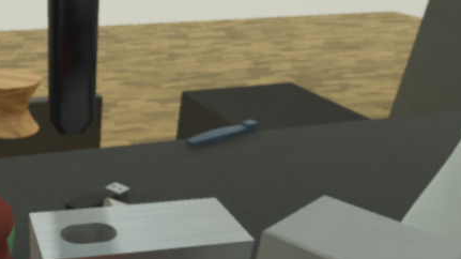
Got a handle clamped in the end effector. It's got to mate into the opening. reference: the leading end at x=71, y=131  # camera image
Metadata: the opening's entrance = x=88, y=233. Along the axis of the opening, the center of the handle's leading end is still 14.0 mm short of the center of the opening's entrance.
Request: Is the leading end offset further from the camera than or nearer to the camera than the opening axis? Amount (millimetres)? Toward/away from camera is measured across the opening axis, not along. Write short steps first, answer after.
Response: Leading end at x=71, y=131, opening at x=88, y=233
Gap along the axis ≈ 14.0 mm
Pushed straight in, it lands at x=70, y=173
Its miss has a component of 58.5 px further from the camera
Scale that way ≈ 1.53 px/mm
Offset = 58.5 / 1.53 = 38.2 mm
So: 38.2 mm further
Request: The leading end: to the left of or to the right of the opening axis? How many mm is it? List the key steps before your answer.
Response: Leading end at x=71, y=131, opening at x=88, y=233
Gap along the axis ≈ 14.0 mm
Pushed straight in, it lands at x=70, y=173
Its miss has a component of 19.6 px to the left
Scale that way ≈ 3.38 px/mm
Offset = 19.6 / 3.38 = 5.8 mm
So: 5.8 mm left
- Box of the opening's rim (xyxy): [60, 222, 117, 244]
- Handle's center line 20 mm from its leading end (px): x=72, y=63
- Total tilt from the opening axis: 0°
